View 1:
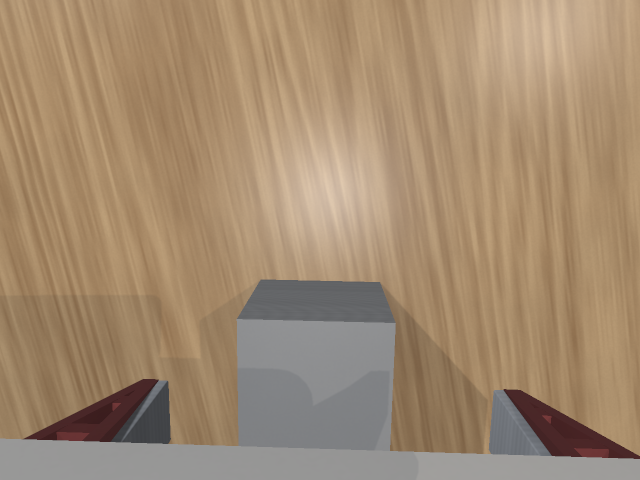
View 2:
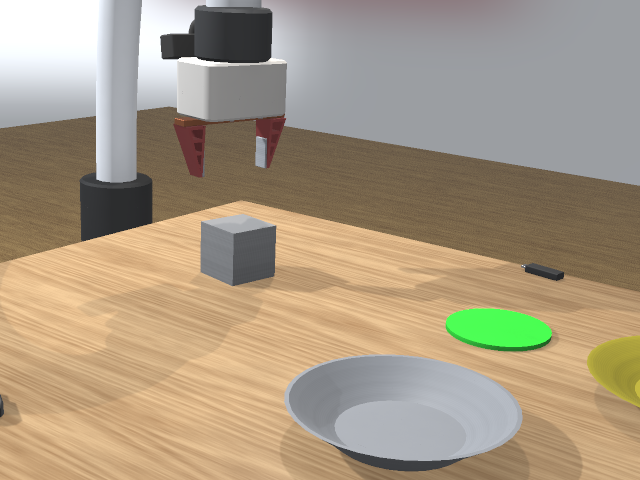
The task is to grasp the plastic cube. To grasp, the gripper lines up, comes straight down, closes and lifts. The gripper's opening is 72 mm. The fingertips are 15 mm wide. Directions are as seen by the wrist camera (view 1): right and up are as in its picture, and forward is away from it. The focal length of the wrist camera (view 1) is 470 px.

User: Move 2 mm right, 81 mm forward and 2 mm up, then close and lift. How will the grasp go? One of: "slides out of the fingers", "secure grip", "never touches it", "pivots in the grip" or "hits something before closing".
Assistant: secure grip
